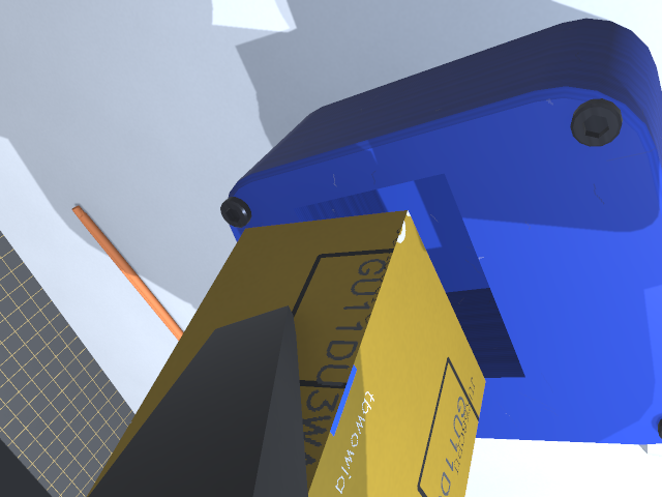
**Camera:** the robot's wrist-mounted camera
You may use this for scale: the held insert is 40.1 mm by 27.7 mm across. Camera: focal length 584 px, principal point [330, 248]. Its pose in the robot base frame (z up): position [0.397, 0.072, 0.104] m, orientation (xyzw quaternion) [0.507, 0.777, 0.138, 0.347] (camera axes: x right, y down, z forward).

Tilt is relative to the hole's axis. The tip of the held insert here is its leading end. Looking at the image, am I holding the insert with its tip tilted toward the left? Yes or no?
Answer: Yes
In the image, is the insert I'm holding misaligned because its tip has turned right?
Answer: No
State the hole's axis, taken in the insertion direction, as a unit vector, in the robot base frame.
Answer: [0.00, 0.00, -1.00]
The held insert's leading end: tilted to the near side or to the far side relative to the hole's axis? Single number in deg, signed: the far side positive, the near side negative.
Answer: -9
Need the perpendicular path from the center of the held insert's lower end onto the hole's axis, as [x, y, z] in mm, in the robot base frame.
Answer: [-0.5, 4.7, 0.0]
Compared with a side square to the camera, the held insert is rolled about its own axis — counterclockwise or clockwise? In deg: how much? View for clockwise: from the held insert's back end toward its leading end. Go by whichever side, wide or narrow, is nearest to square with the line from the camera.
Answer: counterclockwise, 34°
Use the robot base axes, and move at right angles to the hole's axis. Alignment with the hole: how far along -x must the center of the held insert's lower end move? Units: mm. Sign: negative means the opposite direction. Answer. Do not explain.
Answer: 0.5
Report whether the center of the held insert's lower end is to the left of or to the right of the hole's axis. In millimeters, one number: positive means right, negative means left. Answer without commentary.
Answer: -4.7
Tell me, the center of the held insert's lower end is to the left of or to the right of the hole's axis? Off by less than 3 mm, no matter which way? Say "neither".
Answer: left
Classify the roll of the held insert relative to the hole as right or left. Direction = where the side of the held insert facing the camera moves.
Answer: right
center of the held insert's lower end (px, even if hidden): [373, 302]
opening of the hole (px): [409, 293]
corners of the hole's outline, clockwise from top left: [293, 208], [444, 173], [525, 377], [384, 379]
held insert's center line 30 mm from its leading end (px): [312, 475]
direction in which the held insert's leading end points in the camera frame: [0.32, -0.71, 0.62]
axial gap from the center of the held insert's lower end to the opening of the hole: 5.5 mm
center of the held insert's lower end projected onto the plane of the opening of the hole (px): [384, 282]
